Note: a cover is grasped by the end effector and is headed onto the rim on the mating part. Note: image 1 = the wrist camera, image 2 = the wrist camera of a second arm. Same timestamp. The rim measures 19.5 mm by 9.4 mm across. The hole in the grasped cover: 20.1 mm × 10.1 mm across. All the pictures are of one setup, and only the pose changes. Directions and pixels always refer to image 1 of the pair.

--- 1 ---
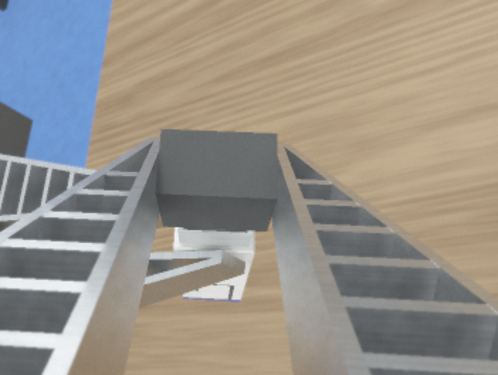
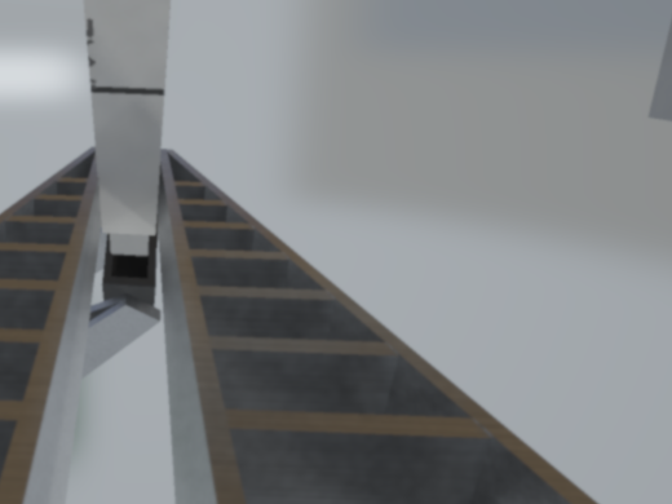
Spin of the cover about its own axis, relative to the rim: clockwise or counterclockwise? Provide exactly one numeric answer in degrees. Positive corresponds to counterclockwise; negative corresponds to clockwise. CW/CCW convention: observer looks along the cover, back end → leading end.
0
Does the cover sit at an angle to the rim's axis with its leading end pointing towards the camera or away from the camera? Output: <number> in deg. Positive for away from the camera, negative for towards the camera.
0
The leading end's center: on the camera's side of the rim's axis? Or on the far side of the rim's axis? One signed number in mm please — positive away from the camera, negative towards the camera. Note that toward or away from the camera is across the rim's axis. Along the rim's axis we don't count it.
0.0
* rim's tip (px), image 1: (215, 215)
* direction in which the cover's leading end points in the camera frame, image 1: [0.04, 0.40, 0.92]

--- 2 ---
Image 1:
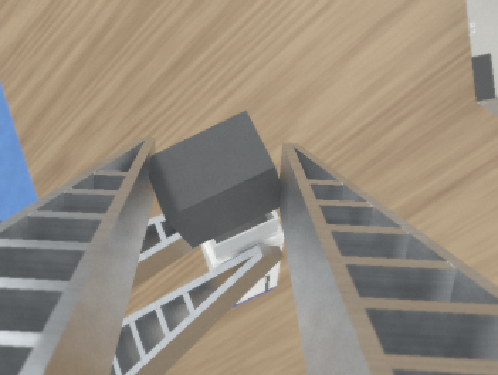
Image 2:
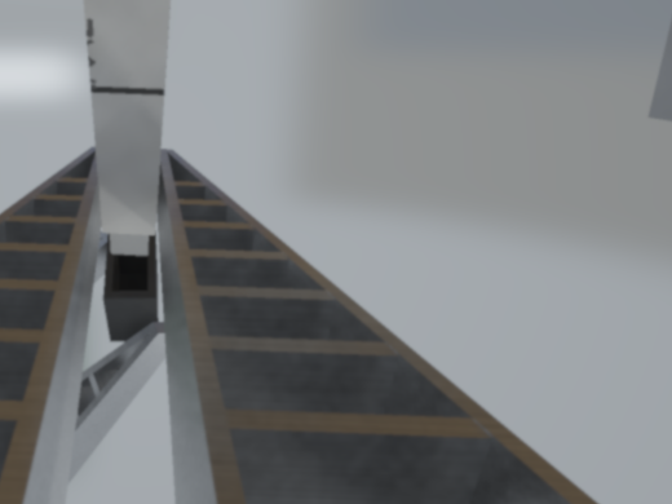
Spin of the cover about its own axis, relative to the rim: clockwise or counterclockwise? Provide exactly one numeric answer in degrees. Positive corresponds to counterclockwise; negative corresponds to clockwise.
-2
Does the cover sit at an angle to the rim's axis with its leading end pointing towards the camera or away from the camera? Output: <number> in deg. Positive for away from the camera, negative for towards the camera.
-1
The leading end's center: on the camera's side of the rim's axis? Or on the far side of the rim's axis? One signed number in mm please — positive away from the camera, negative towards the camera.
-0.9
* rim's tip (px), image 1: (238, 217)
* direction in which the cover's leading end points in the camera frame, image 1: [0.26, 0.40, 0.88]

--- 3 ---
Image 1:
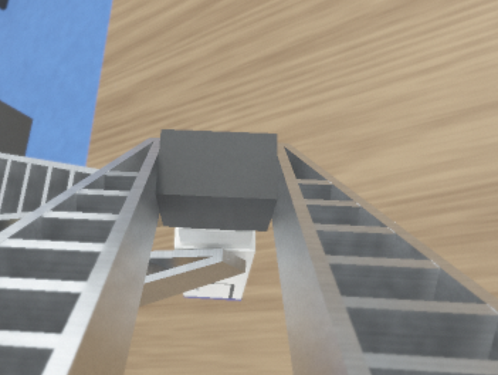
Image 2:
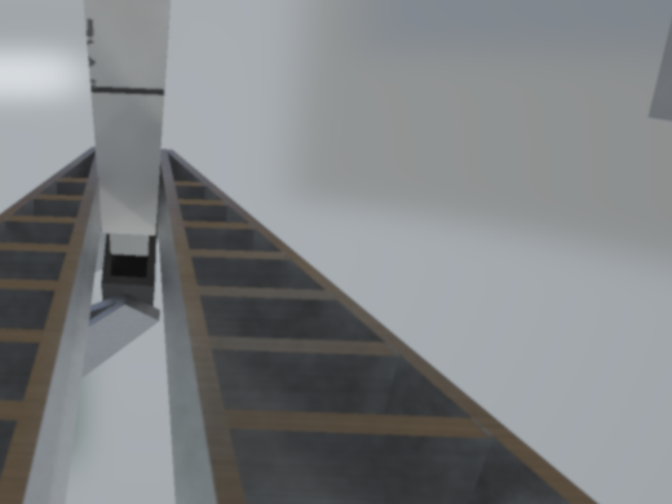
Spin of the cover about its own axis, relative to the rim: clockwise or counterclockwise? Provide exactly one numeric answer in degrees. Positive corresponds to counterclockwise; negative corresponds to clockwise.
0
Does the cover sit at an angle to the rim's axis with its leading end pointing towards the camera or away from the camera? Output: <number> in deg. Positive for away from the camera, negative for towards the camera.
0
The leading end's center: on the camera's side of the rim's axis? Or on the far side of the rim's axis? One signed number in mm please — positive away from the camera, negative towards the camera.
-0.2
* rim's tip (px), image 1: (215, 214)
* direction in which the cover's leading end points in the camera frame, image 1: [0.04, 0.39, 0.92]

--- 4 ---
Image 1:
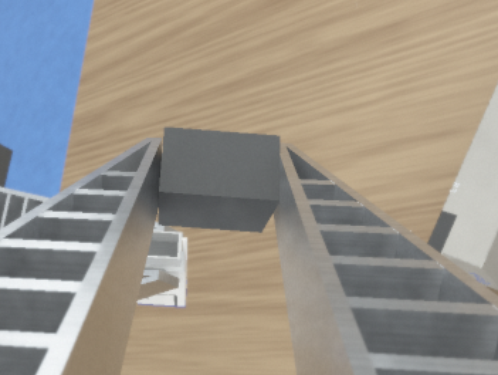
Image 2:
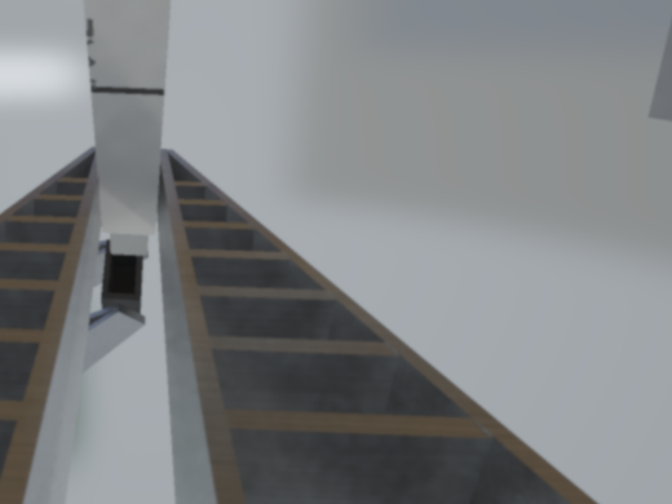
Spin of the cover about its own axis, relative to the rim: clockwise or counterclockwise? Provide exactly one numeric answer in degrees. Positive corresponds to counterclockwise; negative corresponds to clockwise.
0
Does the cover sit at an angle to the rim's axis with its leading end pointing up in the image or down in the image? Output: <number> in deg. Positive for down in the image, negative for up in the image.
0
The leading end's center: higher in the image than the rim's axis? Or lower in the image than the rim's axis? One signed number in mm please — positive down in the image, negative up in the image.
+5.4
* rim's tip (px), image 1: (153, 243)
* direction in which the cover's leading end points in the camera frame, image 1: [-0.05, 0.40, 0.92]

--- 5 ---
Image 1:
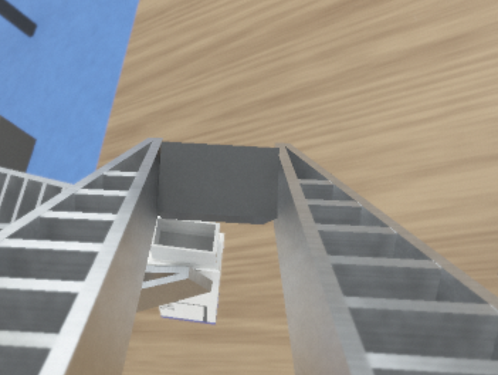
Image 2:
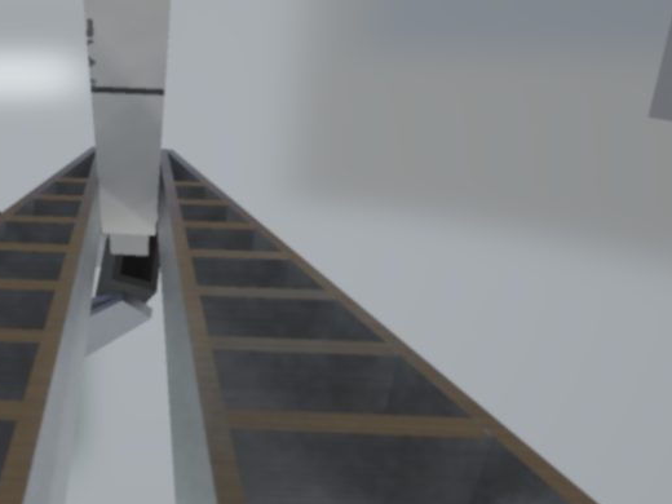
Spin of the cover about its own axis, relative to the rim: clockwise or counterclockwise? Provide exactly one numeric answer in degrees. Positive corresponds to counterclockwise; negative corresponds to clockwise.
+4
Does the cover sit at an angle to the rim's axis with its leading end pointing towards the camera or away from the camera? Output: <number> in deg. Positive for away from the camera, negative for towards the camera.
+18
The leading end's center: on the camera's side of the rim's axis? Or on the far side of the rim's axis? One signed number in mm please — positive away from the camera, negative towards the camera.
+1.1
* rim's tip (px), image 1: (184, 234)
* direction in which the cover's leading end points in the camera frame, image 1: [0.01, 0.16, 0.99]
